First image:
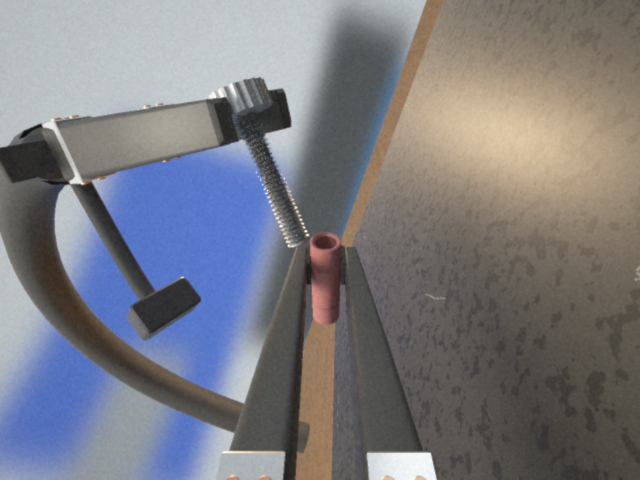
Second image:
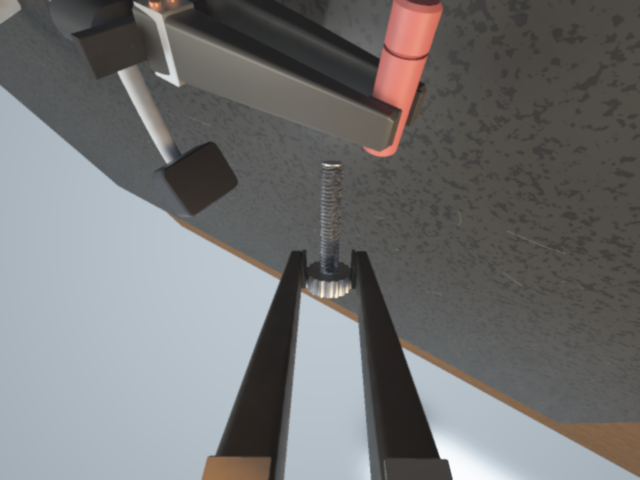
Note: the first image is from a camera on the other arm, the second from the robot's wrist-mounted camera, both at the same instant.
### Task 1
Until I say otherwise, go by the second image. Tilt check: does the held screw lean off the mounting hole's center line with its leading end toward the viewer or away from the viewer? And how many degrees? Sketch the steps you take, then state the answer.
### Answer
Leading end at [332, 162]
50 mm back along its center line: [329, 260]
If it were straight, that would be at [322, 230]
The difference has a component of 34.4 px toward the viewer
At about 1.49 px/mm, that's 34.4 / 1.49 = 23.1 mm
Its back end leans asin(23.1 / 50) = 28° that way, so its leading end points away from the viewer
Final answer: 28° away
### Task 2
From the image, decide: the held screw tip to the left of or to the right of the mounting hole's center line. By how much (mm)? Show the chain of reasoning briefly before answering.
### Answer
Leading end at [332, 162], mounting hole at [379, 145]
Gap along the axis ≈ 10.9 mm
Pushed straight in, it lands at [335, 142]
Its miss has a component of 43.3 px to the left
Scale that way ≈ 2.32 px/mm
Offset = 43.3 / 2.32 = 18.7 mm
Final answer: 18.7 mm left
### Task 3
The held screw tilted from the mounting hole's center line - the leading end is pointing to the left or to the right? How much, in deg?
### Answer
9° left
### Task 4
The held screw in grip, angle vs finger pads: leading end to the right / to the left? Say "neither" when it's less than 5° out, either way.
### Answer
neither
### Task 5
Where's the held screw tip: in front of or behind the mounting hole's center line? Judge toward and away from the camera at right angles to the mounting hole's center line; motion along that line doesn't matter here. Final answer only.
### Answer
in front
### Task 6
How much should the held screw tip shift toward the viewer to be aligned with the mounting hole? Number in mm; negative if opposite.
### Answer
-4.1
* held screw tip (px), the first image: [299, 242]
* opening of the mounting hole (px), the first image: [325, 241]
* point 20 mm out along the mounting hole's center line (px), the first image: [325, 205]
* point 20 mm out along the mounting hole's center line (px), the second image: [369, 179]
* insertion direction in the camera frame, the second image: [0.10, -0.60, -0.79]
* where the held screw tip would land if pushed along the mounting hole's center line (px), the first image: [300, 261]
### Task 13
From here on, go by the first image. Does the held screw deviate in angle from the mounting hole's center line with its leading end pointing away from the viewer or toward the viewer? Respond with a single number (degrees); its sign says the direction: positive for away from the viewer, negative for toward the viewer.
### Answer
-22
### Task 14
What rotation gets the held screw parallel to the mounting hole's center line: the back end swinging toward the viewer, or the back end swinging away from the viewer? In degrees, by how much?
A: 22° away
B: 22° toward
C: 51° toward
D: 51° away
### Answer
B
